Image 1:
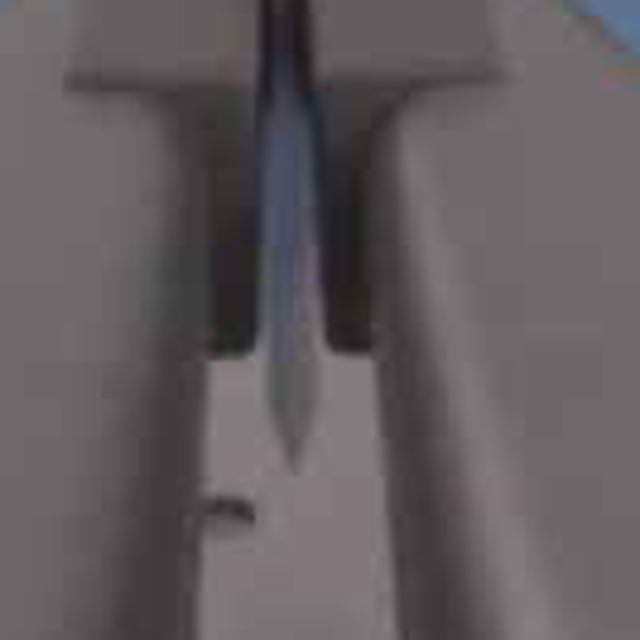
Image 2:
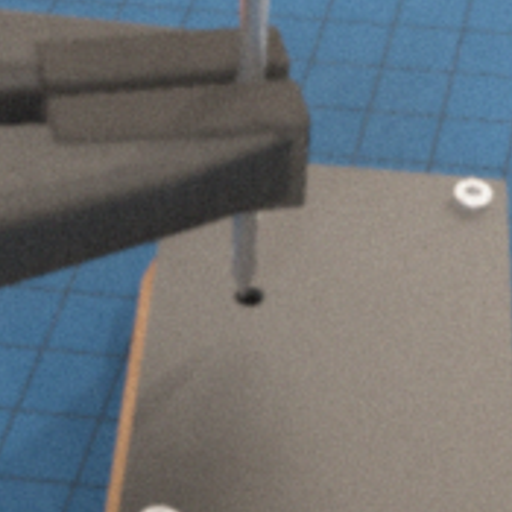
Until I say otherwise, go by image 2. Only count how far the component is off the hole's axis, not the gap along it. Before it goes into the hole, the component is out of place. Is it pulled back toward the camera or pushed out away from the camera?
Pulled back
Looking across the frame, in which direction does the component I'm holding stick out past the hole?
To the left.
